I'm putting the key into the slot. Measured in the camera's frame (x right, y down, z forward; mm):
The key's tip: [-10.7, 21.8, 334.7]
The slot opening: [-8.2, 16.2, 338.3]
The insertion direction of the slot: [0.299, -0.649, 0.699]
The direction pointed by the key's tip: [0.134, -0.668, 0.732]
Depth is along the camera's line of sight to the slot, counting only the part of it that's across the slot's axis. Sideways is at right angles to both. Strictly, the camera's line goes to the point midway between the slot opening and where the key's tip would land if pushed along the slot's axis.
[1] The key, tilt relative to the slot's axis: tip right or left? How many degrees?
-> left, 9 degrees
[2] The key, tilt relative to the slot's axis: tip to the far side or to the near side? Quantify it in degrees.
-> far side, 3 degrees
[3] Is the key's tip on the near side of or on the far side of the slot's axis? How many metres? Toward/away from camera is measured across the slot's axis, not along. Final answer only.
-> far side, 0.0017 m
